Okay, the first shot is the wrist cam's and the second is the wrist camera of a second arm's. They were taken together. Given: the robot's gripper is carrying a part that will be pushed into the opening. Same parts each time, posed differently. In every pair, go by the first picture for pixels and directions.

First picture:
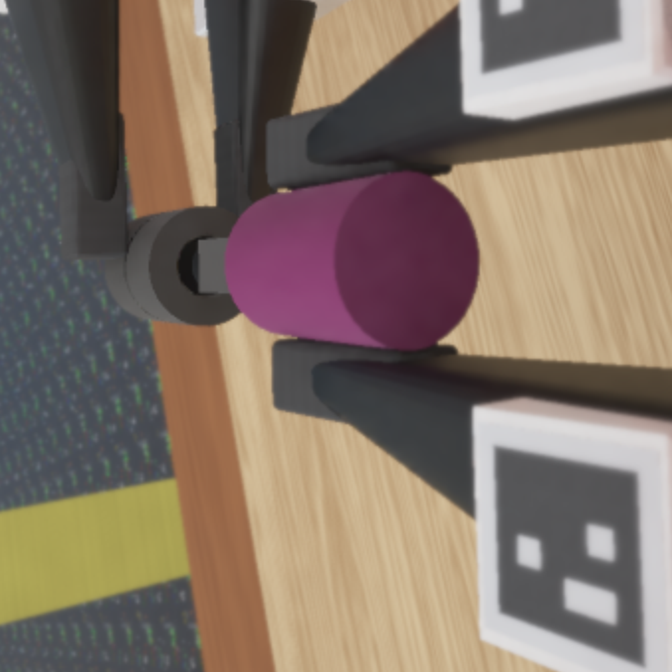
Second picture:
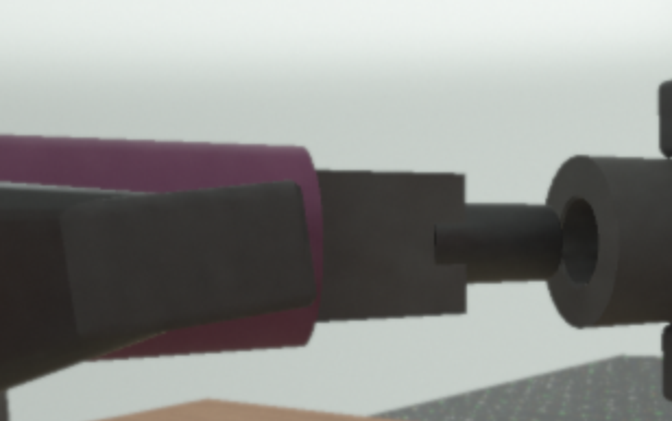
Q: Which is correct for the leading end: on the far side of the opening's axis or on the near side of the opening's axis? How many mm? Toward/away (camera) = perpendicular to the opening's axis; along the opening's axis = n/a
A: 0.0 mm
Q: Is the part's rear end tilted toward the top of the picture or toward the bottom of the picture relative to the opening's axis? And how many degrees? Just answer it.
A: 0 degrees
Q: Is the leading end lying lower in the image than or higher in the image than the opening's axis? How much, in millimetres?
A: 0.0 mm
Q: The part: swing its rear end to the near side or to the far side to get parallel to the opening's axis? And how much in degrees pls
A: 0 degrees

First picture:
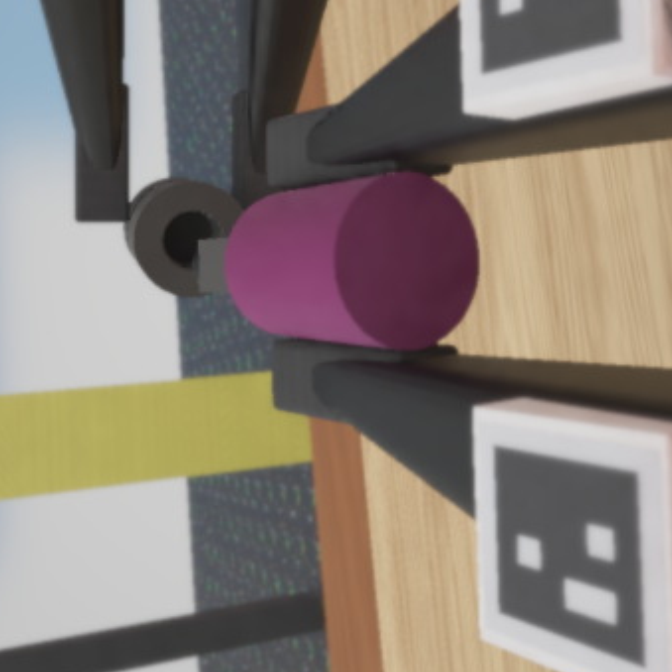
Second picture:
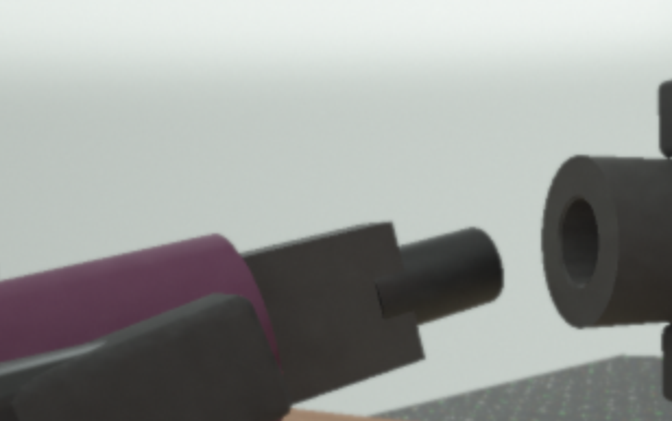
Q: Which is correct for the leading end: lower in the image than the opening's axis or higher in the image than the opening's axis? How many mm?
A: 3.0 mm lower
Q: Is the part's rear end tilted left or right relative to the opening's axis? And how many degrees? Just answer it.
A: 13 degrees right
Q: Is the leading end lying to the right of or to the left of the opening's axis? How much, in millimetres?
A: 2.0 mm right
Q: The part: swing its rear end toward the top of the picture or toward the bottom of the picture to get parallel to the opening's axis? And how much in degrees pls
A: 7 degrees down

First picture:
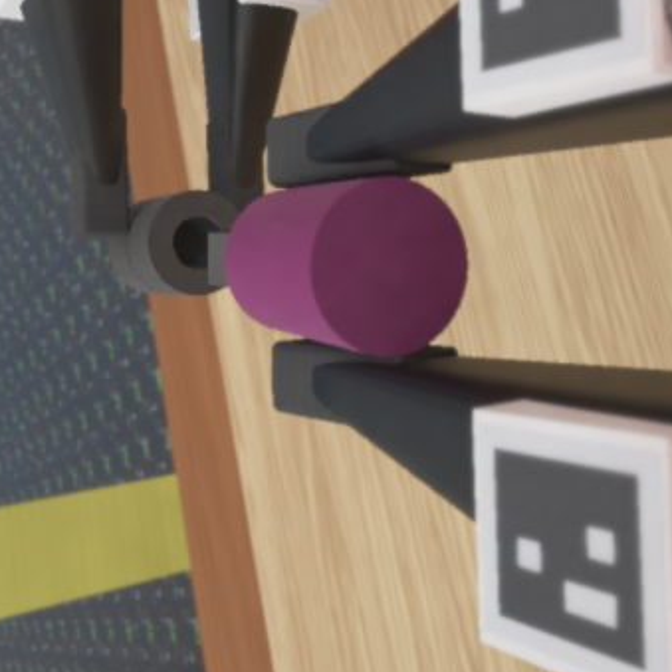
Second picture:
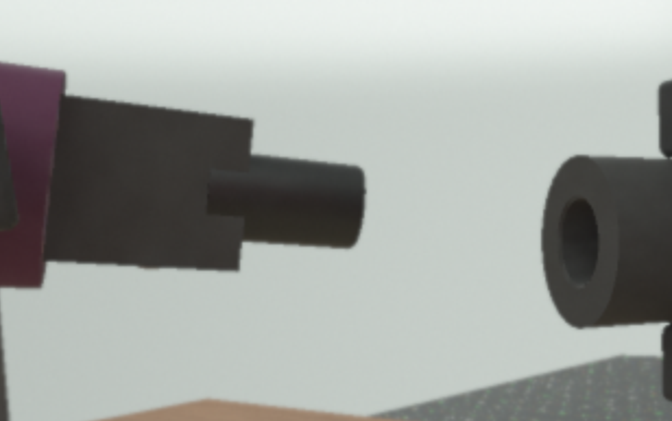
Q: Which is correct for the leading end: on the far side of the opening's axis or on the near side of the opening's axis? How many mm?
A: 3.7 mm to the near side
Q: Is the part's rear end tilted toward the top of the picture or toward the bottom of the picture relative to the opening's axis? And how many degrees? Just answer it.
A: 2 degrees down
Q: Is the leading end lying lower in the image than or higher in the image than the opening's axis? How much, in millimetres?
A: 2.5 mm lower
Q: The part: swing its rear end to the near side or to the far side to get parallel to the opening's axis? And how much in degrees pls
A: 5 degrees to the far side

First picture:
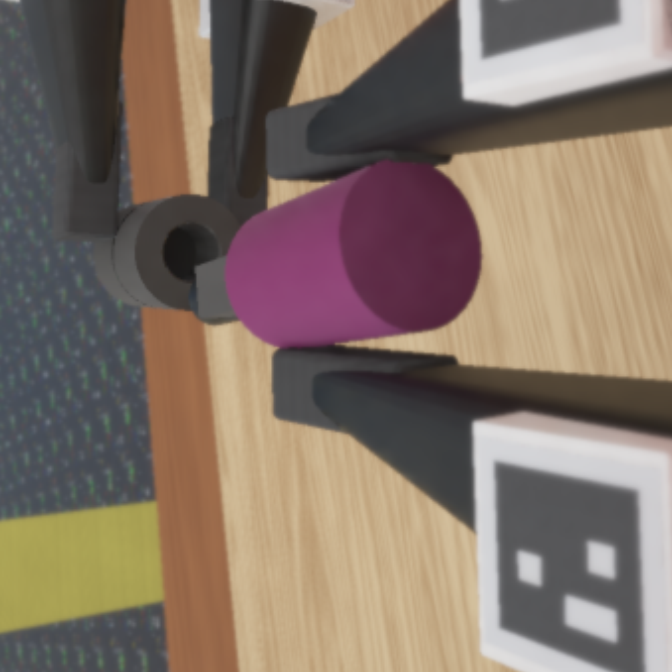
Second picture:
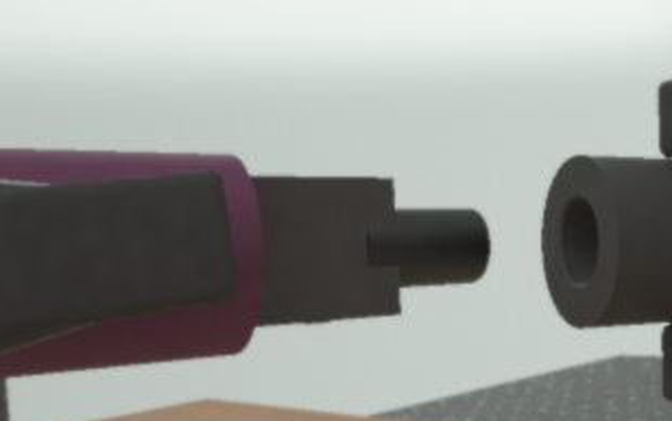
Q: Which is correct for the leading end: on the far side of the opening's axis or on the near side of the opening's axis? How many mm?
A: 0.1 mm to the near side
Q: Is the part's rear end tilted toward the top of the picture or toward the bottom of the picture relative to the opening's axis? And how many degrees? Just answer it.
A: 8 degrees up
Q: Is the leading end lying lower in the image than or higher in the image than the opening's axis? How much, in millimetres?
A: 7.1 mm lower
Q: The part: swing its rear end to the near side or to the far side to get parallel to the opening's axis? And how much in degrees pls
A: 1 degree to the near side

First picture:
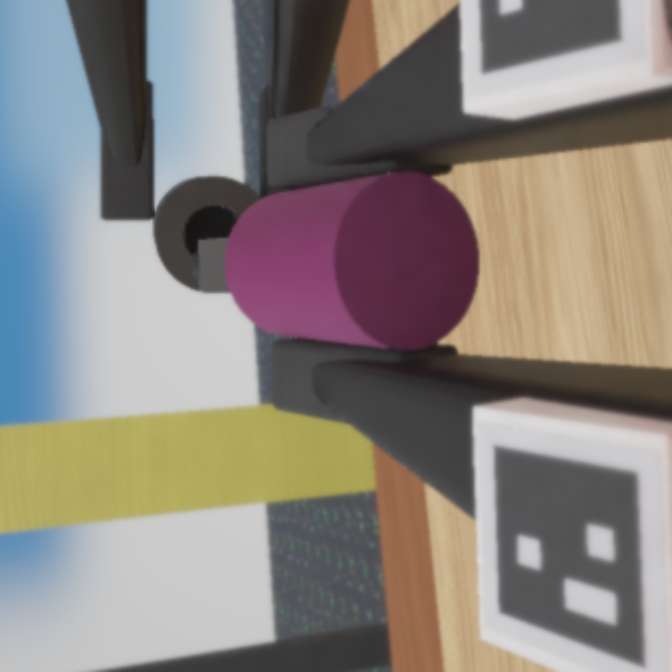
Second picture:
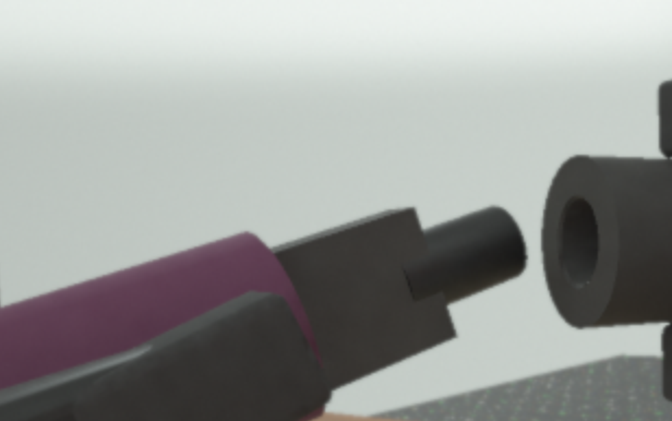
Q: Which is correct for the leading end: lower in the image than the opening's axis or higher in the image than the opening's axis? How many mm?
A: 4.2 mm lower
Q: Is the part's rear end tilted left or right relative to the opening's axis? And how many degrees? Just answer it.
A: 18 degrees right
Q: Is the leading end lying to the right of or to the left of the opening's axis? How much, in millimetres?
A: 0.3 mm left
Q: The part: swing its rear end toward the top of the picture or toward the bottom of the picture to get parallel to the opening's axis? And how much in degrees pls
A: 5 degrees down
